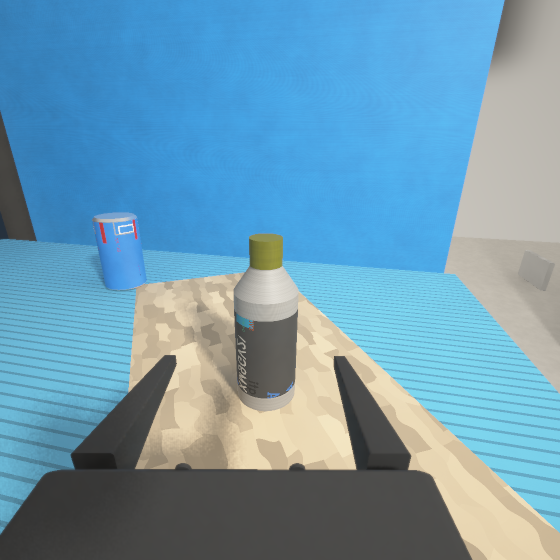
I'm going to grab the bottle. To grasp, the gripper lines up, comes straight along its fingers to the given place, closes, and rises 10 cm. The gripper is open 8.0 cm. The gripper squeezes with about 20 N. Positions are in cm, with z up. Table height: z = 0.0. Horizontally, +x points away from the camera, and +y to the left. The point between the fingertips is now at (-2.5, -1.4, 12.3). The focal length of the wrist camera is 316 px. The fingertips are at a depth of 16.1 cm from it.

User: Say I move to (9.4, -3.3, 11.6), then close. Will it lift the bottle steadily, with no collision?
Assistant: No.

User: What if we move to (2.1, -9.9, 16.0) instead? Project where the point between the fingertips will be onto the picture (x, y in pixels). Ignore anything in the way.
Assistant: (400, 263)

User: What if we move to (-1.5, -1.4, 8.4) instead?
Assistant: (257, 404)

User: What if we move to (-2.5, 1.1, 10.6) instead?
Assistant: (207, 385)

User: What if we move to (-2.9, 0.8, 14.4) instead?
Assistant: (207, 326)

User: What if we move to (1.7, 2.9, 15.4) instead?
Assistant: (185, 271)

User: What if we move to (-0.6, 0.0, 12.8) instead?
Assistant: (232, 330)

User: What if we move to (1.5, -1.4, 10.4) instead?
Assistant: (260, 346)

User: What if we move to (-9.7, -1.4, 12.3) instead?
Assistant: (237, 508)
